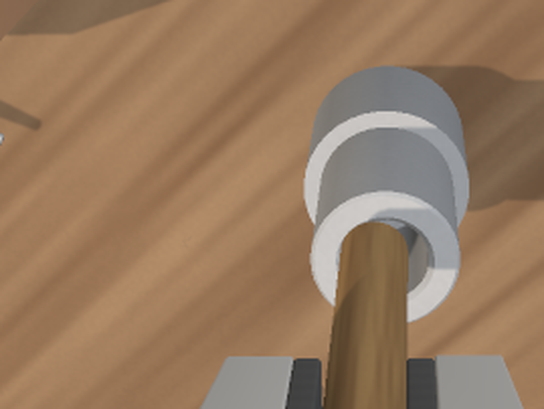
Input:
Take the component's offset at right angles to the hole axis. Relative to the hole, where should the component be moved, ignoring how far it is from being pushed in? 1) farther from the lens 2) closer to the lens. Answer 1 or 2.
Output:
1
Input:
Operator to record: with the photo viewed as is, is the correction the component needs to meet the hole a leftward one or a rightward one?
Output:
Rightward
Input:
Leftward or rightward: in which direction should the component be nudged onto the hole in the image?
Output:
Rightward
